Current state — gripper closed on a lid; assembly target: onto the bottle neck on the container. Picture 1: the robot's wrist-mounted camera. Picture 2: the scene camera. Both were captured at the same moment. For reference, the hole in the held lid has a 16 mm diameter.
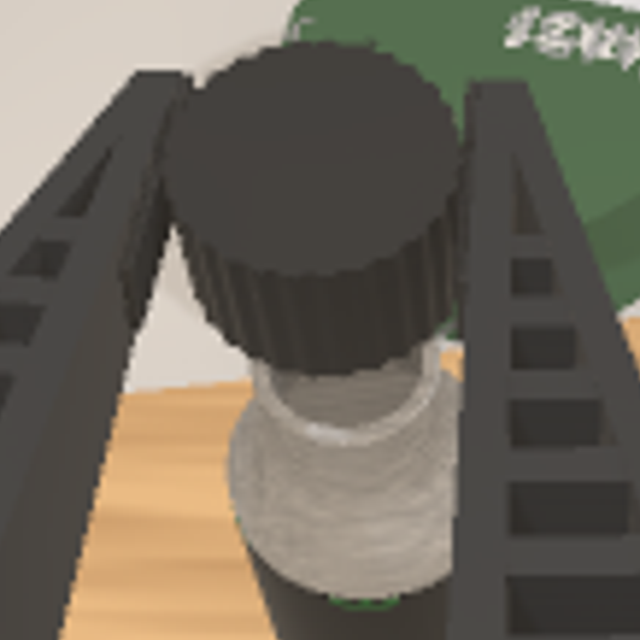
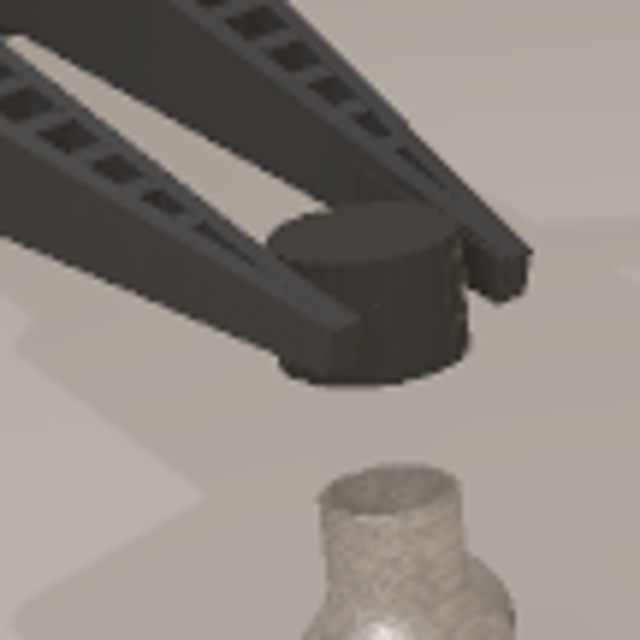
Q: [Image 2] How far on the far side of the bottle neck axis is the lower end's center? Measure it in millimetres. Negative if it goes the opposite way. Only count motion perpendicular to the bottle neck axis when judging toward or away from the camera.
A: 0.0
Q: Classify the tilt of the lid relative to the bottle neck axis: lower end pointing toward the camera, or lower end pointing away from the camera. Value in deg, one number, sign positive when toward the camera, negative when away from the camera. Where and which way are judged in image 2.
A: 0
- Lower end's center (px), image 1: (328, 259)
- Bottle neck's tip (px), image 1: (345, 360)
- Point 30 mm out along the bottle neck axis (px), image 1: (310, 145)
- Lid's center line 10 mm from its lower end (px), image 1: (316, 183)
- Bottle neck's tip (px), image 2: (388, 489)
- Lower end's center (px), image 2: (374, 354)
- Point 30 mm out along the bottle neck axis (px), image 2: (361, 225)
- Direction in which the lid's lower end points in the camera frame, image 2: [0.10, 0.91, 0.40]
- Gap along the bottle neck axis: 15.5 mm
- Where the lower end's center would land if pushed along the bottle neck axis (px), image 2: (388, 489)
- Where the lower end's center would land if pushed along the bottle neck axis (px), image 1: (345, 360)
